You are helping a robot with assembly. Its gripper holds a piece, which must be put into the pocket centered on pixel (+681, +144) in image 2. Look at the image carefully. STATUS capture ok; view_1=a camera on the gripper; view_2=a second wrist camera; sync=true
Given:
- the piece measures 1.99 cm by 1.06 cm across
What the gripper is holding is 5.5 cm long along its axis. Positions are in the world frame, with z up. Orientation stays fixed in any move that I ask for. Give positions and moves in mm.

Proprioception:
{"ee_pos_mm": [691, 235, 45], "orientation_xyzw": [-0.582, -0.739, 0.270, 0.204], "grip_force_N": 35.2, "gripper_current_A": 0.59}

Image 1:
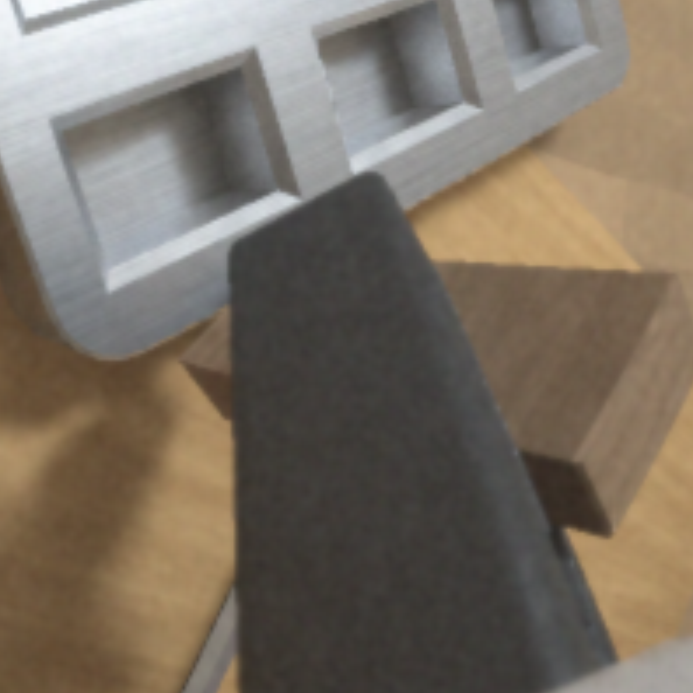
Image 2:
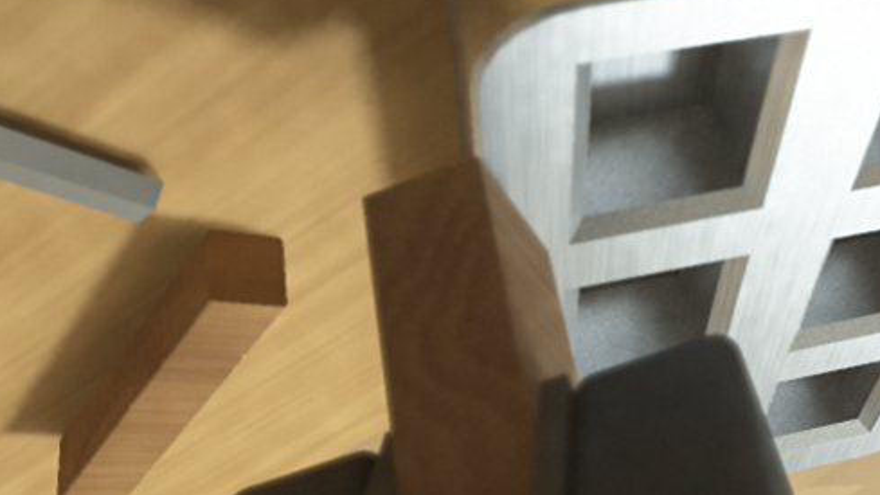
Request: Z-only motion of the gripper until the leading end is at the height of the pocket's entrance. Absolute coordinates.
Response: [691, 235, 40]
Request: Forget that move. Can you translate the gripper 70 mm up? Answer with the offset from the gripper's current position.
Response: [0, 0, 70]
